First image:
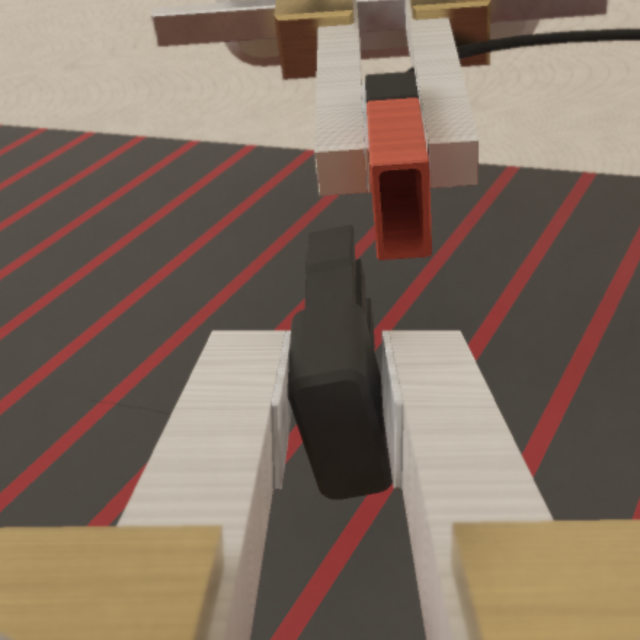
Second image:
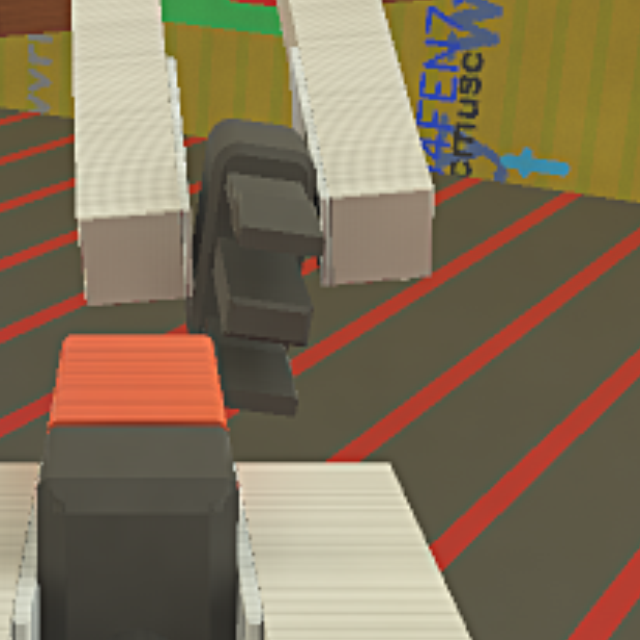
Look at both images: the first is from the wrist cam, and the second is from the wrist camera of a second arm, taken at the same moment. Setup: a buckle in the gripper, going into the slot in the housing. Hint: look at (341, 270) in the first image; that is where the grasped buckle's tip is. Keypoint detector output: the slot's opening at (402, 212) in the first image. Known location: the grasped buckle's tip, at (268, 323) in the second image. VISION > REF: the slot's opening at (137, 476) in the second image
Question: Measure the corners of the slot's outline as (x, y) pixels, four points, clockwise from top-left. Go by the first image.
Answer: (378, 171), (421, 168), (424, 251), (384, 254)

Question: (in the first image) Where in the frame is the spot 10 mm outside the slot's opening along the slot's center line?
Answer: (405, 240)

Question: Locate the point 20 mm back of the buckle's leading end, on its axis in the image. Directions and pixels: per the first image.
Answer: (341, 338)

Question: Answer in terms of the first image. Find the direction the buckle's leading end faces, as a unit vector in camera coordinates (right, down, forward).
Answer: [-0.05, -0.61, 0.79]

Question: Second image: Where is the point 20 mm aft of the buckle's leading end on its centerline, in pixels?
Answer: (255, 272)

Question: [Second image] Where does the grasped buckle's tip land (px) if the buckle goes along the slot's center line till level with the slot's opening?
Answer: (291, 393)

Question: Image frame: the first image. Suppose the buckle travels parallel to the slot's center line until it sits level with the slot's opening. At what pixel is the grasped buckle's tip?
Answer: (340, 187)

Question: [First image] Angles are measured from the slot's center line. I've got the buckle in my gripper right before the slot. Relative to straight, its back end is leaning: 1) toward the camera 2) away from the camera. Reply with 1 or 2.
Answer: 1

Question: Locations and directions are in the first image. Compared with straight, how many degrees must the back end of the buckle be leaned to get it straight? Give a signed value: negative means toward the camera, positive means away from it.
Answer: +3°

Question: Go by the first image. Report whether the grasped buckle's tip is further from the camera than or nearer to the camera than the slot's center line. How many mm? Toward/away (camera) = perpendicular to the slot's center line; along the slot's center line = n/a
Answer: 6.2 mm nearer

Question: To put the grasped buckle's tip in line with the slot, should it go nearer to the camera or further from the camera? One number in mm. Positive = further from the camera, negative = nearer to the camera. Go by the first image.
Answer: 6.2

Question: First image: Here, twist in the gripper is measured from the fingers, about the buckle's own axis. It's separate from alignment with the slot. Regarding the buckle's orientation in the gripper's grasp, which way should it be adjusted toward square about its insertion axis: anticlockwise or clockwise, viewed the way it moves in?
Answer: Clockwise

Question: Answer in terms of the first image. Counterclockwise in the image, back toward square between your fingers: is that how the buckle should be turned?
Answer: No

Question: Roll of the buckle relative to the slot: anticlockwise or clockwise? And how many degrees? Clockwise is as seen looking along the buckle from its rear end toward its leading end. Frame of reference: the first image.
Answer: 8° anticlockwise

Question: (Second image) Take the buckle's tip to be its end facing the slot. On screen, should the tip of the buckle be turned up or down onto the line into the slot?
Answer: up
